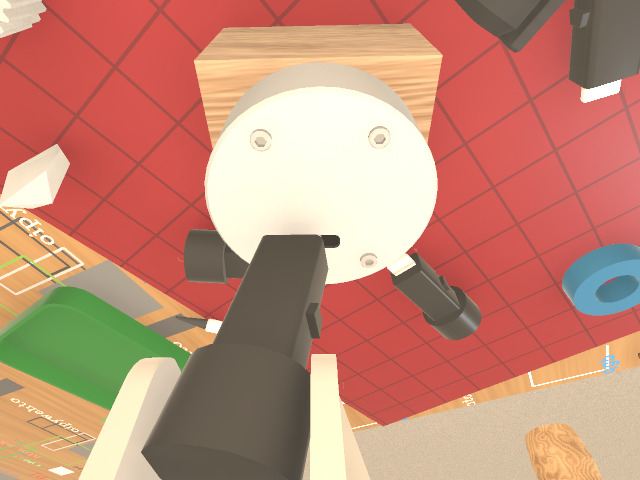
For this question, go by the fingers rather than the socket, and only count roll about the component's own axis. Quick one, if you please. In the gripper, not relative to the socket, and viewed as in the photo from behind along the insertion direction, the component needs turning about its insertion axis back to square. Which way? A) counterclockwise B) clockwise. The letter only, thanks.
B

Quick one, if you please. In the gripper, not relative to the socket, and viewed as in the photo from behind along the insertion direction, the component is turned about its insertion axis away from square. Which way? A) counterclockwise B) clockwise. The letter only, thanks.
A

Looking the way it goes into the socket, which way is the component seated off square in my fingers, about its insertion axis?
Counterclockwise

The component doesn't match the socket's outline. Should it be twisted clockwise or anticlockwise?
clockwise

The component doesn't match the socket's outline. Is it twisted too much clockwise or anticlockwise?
anticlockwise

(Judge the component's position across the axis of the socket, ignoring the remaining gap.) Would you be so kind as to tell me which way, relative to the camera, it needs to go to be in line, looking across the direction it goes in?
Away from the camera

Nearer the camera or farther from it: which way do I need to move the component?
Farther from it.

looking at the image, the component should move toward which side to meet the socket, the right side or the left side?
the right side

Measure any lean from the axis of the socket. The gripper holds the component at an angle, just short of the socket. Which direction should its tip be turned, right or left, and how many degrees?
Left, 11 degrees

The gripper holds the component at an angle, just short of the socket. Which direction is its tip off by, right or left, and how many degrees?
Right, 11 degrees

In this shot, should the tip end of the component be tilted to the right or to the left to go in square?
It should be tilted to the left.
